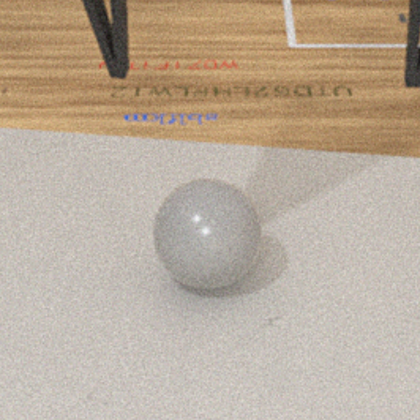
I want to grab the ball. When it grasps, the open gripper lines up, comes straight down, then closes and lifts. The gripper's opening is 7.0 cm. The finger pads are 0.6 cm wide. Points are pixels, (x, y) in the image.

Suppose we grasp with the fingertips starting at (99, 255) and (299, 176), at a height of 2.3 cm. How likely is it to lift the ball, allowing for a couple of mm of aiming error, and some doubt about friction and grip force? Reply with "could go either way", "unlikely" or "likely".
could go either way
